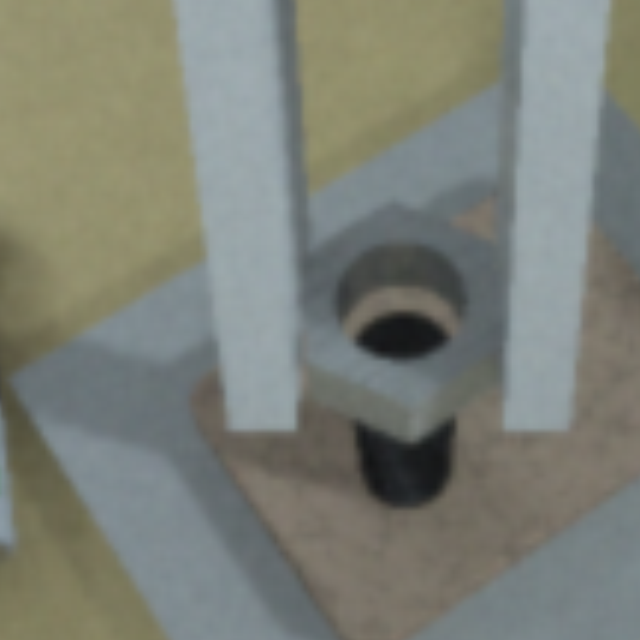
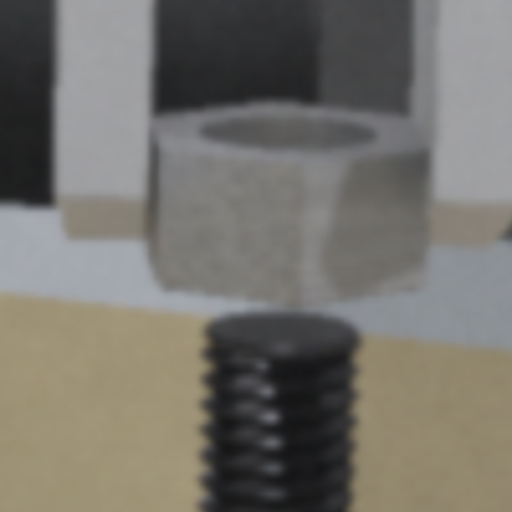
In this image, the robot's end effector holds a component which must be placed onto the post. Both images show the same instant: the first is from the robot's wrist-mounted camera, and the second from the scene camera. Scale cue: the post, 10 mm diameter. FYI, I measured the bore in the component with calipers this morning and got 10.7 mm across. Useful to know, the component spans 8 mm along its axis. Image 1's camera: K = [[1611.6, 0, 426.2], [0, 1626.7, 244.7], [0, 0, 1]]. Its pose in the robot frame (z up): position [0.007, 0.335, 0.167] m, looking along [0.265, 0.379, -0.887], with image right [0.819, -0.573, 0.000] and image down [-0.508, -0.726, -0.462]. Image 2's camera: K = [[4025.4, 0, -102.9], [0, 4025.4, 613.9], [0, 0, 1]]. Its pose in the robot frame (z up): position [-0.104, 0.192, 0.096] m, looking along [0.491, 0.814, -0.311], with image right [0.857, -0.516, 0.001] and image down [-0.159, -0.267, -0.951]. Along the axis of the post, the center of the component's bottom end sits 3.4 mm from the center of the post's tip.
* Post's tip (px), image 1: (402, 359)
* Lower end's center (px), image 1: (402, 343)
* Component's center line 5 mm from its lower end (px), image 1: (401, 318)
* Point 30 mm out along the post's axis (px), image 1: (397, 189)
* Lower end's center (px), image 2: (283, 272)
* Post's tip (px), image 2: (281, 327)
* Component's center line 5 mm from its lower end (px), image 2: (285, 190)
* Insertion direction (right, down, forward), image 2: [0.00, 0.95, 0.31]
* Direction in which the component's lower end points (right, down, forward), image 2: [0.00, 0.95, 0.31]
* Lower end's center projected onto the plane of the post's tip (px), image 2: (281, 327)
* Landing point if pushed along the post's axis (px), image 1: (402, 359)
